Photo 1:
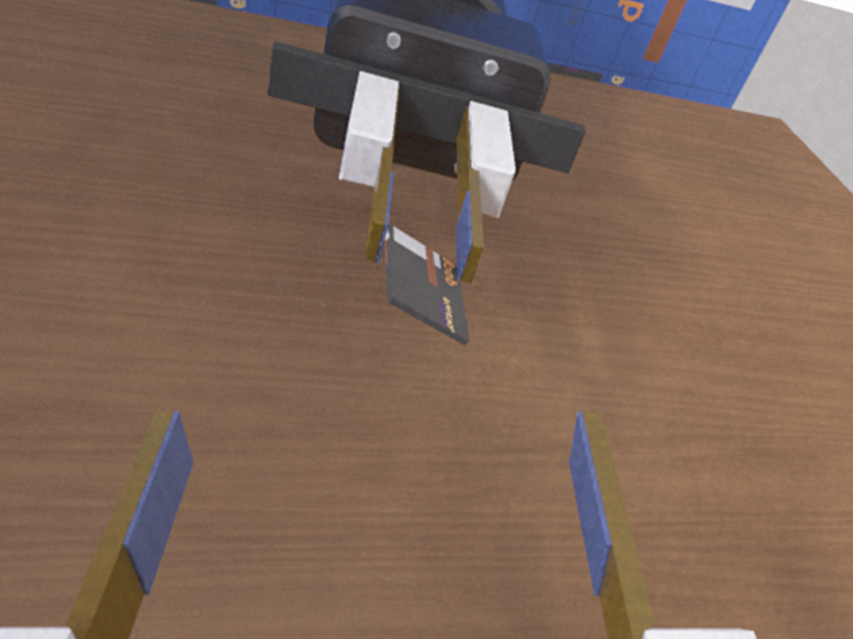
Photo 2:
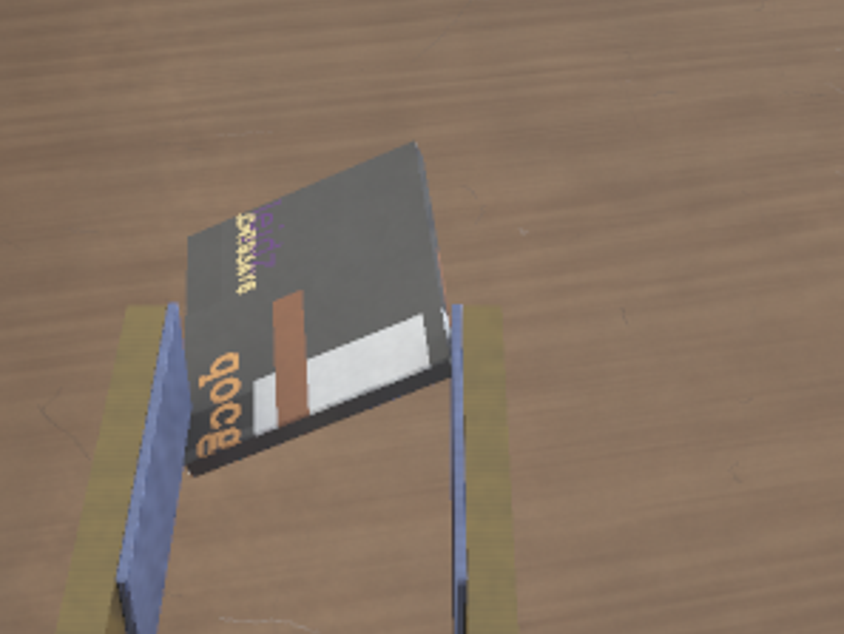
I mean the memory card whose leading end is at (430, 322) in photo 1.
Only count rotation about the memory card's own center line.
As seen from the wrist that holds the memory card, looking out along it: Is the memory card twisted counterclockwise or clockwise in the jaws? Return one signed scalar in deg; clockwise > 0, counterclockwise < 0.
-23
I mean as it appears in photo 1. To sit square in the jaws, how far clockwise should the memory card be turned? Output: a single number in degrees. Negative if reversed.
-23
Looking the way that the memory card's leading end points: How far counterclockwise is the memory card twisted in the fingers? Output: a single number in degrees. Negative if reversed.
+23
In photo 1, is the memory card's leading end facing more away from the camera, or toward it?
Toward
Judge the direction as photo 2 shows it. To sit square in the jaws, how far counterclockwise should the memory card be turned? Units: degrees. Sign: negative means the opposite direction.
-23
